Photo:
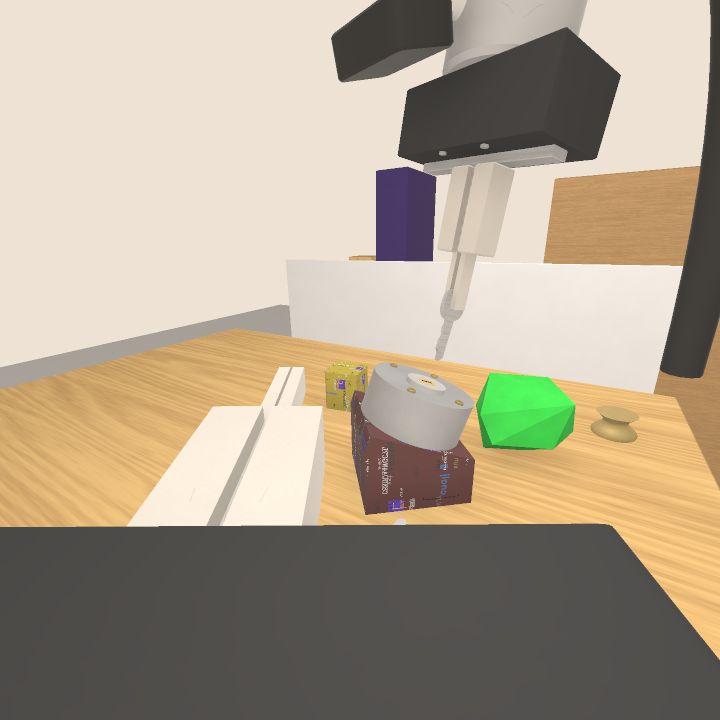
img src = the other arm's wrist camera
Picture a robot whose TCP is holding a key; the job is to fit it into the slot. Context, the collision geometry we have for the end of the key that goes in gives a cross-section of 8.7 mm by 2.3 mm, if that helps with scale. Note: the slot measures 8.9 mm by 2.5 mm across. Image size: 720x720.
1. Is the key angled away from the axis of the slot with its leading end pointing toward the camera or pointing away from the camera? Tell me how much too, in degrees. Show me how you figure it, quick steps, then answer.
If it were straight, the key would be seen about 79° from end-on
It's seen about 82° from end-on
Its tail end leans 82 - 79 = 3° away from the camera, so its leading end points toward the camera
So: 3 degrees toward

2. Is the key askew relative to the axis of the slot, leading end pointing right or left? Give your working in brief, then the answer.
Leading end at [436, 360]
30 mm back along its center line: [448, 321]
If it were straight, that would be at [451, 322]
The difference has a component of 3.4 px left
At about 1.38 px/mm, that's 3.4 / 1.38 = 2.5 mm
Its tail end leans asin(2.5 / 30) = 5° that way, so its leading end points right
So: Right

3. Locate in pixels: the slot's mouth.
[426, 381]

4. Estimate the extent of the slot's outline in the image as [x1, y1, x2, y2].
[421, 379, 432, 383]

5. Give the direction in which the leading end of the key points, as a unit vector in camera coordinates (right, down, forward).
[-0.24, 0.95, 0.20]

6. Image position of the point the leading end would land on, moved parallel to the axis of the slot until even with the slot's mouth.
[427, 382]
